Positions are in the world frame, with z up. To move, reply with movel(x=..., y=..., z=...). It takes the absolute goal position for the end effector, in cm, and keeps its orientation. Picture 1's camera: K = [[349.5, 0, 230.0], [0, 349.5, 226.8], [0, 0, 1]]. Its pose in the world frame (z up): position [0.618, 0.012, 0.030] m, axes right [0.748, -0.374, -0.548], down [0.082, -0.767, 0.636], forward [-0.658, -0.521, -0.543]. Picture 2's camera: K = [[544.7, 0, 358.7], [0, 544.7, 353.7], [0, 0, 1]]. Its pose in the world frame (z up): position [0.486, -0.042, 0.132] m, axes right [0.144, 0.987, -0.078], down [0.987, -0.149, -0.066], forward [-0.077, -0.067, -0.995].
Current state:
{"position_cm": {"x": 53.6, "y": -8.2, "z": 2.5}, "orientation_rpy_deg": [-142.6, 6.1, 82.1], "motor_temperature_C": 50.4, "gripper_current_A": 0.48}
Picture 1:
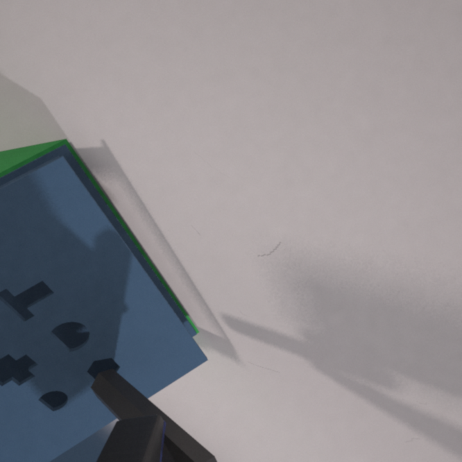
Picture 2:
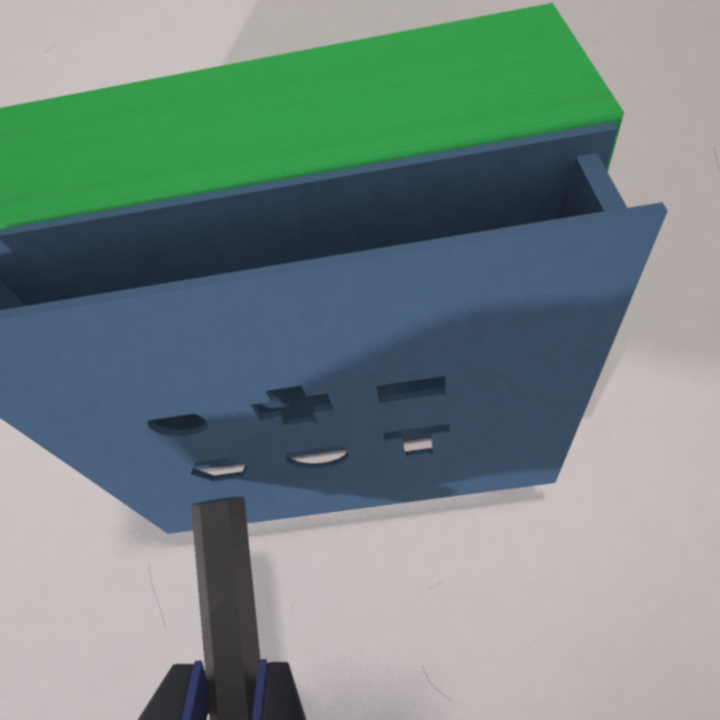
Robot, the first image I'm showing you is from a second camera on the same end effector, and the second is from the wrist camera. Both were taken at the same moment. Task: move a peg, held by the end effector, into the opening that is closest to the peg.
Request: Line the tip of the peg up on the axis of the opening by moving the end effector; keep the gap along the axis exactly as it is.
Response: movel(x=53.6, y=-8.2, z=2.5)
